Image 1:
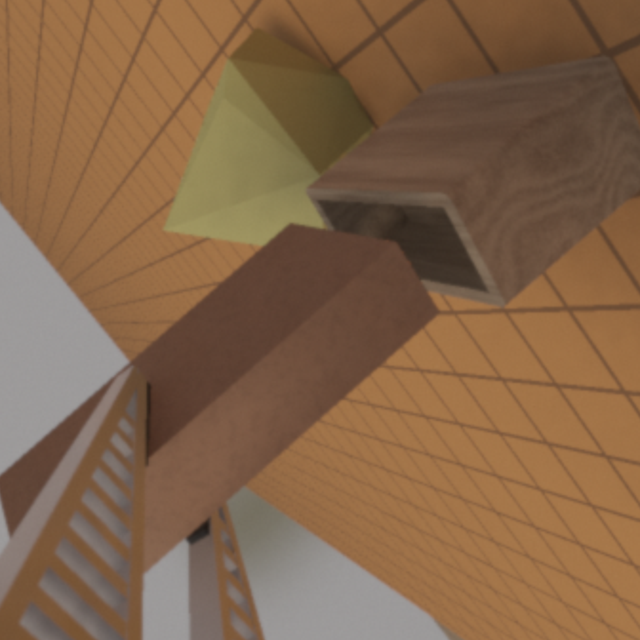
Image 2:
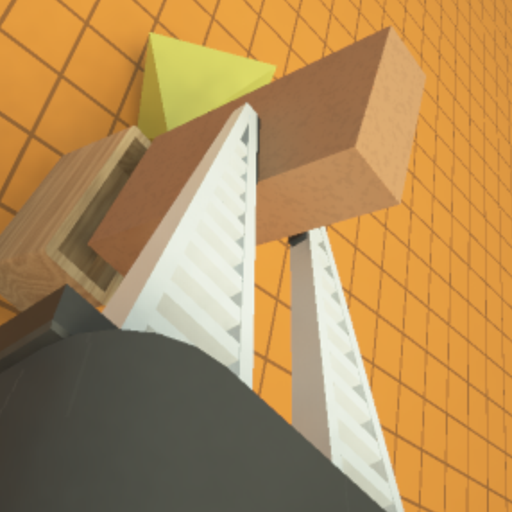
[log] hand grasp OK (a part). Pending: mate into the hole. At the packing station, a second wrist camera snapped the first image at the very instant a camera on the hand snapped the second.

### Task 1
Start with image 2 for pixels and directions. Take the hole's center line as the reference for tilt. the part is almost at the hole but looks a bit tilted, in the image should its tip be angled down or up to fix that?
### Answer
its tip should be angled up.
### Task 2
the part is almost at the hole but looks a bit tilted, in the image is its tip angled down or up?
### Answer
its tip is angled down.
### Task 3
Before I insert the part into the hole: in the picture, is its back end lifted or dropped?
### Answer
Lifted
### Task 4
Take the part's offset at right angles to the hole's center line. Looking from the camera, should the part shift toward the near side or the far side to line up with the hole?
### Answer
Near side
